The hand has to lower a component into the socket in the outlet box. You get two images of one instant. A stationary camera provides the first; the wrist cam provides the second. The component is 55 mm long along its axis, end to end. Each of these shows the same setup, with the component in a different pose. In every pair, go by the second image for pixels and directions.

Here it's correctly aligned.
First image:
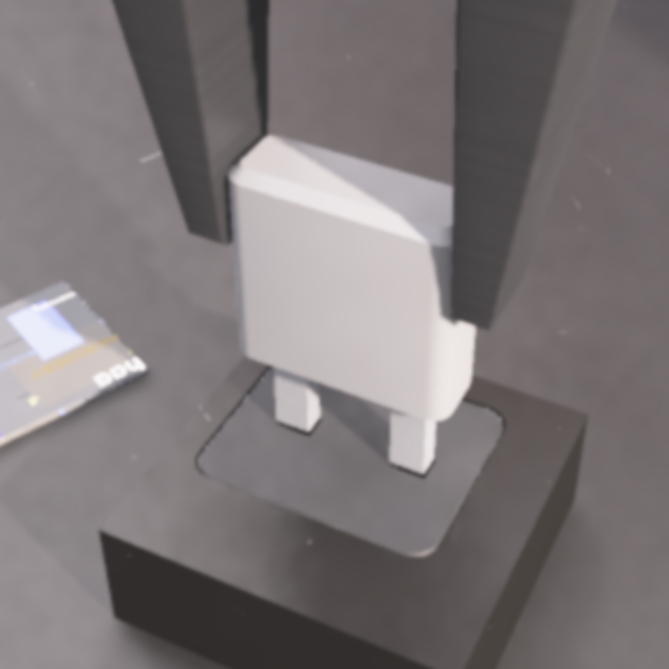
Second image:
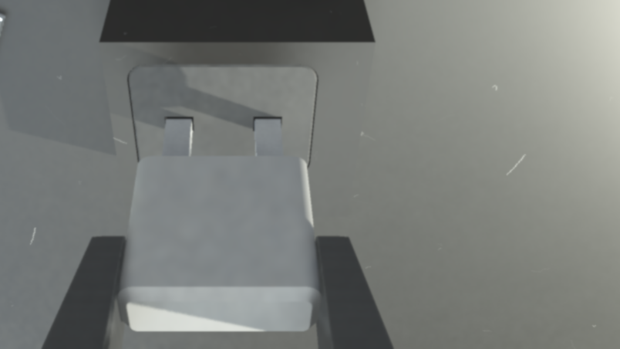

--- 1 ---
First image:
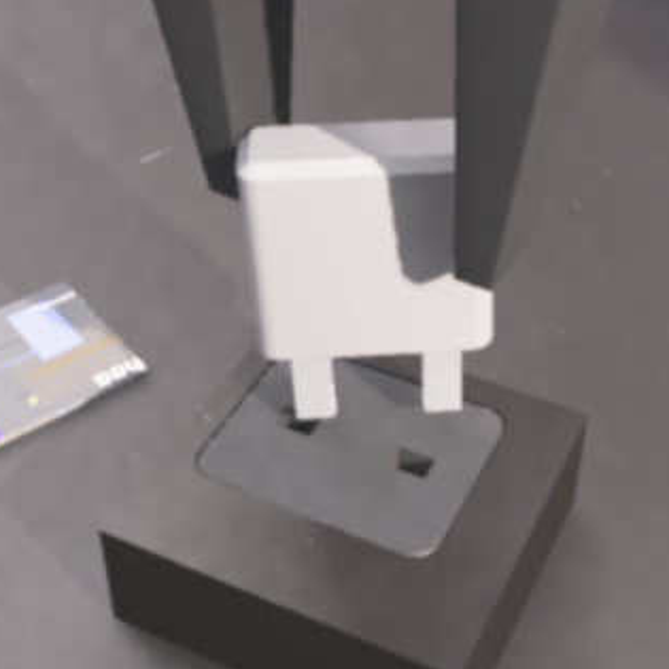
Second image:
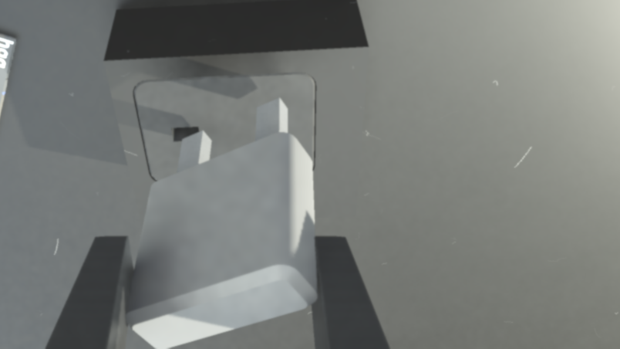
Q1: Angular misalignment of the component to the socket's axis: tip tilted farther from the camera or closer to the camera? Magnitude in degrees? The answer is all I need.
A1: Closer, 1°

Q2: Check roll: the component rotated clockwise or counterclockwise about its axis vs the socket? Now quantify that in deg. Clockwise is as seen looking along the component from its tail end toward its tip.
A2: Counterclockwise, 28°

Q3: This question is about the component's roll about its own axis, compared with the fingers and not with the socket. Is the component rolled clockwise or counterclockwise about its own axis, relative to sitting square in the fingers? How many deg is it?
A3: Counterclockwise, 31°

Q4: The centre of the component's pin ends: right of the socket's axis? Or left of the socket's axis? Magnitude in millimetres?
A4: Right, 1.5 mm
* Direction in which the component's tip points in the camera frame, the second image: [0.06, -0.66, 0.75]
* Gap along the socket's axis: 3.5 mm

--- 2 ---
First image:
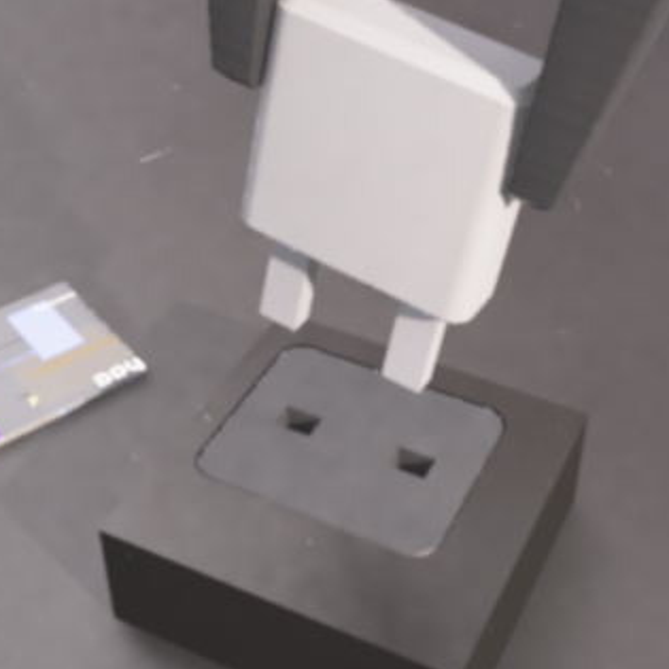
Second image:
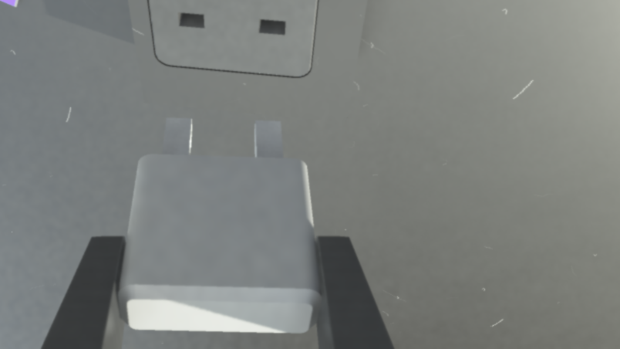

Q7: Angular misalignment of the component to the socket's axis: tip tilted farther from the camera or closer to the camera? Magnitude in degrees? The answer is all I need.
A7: Farther, 9°

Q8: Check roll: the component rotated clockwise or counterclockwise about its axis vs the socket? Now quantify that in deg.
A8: Clockwise, 2°

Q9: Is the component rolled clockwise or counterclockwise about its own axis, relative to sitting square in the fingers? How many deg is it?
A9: Clockwise, 2°

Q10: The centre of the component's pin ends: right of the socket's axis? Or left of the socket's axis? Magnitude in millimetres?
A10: Right, 3.3 mm
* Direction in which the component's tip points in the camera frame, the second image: [0.00, -0.66, 0.75]
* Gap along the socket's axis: 29.2 mm

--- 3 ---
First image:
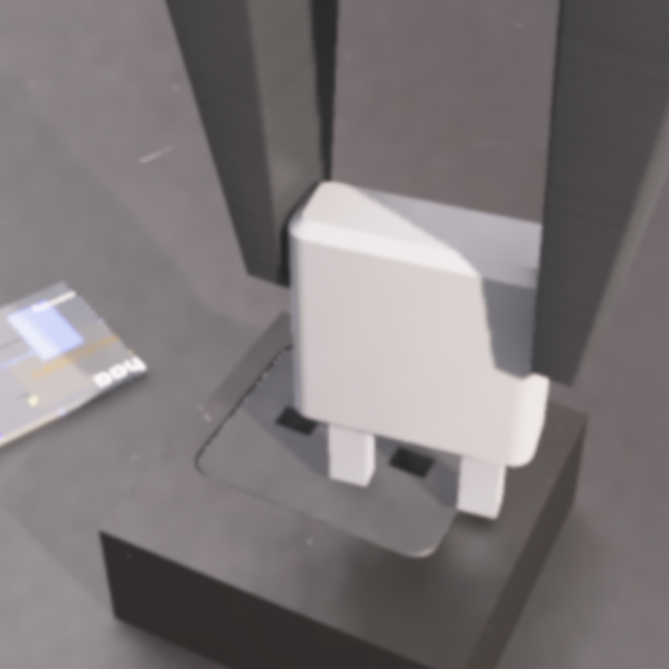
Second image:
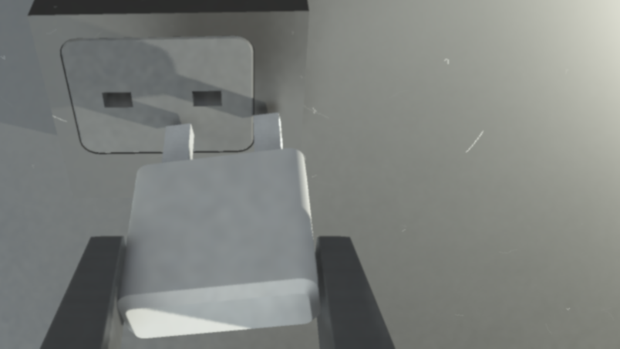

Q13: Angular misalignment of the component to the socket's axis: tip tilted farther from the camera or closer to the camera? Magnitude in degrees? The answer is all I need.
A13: 0°

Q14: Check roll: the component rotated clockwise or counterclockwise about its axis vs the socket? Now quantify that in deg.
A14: Counterclockwise, 8°

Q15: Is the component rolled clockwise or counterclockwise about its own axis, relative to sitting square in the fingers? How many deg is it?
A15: Counterclockwise, 9°

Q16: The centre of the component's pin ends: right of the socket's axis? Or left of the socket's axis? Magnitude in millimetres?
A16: Right, 15.4 mm
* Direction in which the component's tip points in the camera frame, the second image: [0.00, -0.66, 0.75]
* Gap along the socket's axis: 1.8 mm

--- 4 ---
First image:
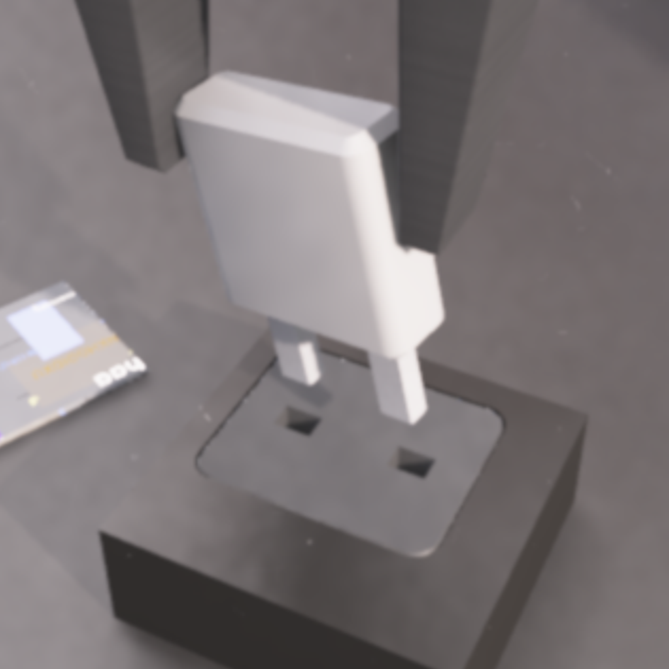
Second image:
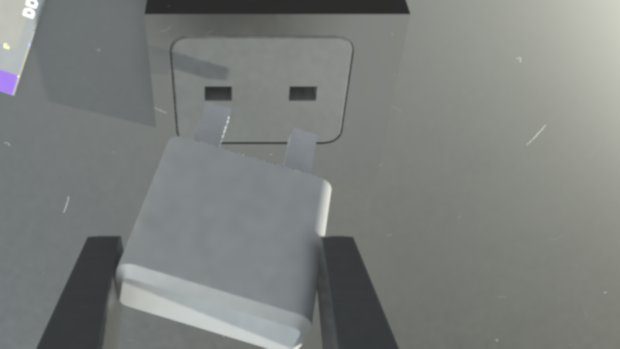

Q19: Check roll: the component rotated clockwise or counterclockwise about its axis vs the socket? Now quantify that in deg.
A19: Clockwise, 12°

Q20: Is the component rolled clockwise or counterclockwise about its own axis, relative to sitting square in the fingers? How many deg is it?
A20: Clockwise, 12°

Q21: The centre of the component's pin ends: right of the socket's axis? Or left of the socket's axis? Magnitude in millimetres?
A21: Left, 0.3 mm
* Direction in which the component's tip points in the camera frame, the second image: [0.21, -0.67, 0.72]
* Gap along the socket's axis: 11.2 mm
